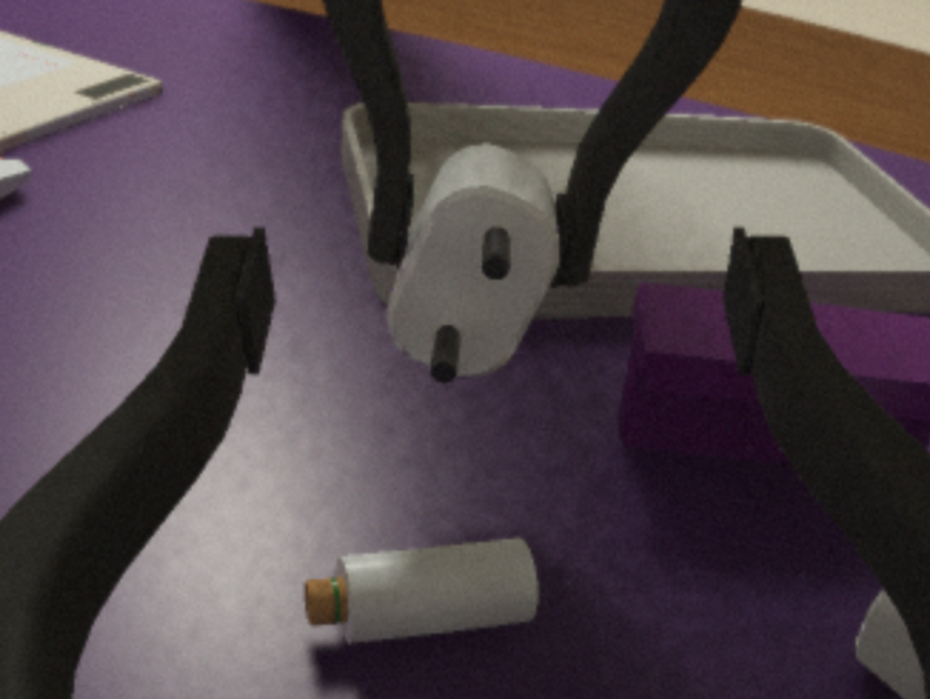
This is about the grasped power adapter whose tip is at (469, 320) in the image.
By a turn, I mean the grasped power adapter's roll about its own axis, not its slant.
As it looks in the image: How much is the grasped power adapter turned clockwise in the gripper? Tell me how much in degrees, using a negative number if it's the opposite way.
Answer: 16.6
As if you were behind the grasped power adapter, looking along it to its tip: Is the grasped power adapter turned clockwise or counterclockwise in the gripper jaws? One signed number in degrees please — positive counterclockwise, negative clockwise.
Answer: 16.6
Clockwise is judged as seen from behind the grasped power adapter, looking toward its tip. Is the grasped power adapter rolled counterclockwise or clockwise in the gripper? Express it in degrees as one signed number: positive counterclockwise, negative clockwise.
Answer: 16.6
